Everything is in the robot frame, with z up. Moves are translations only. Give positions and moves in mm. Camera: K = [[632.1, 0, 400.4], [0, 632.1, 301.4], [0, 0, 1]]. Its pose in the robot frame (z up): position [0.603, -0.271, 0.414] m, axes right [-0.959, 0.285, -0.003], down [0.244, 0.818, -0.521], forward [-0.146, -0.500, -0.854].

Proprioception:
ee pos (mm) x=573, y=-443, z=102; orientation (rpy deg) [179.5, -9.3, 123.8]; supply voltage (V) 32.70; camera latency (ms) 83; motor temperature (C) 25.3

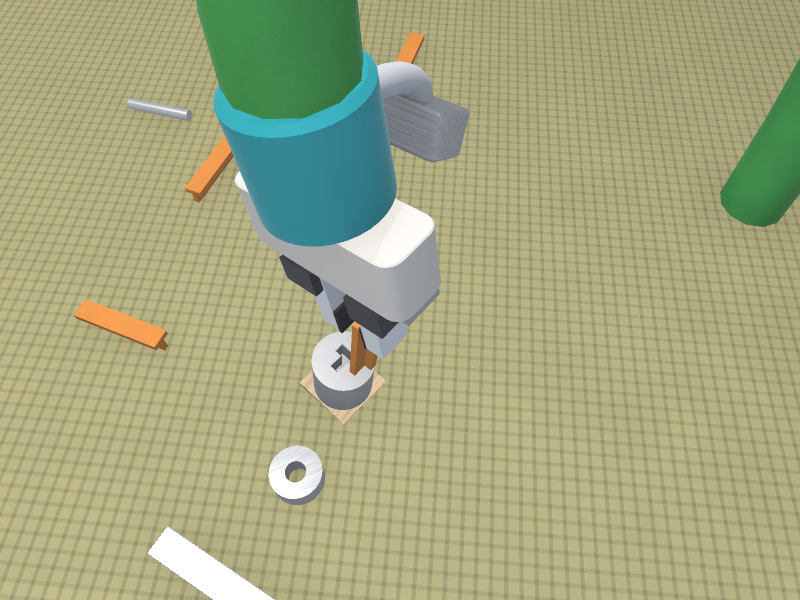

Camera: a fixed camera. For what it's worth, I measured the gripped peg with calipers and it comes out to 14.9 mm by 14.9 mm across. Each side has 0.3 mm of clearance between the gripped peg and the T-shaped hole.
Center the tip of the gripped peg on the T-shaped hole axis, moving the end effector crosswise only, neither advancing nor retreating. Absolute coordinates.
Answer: x=583, y=-450, z=103
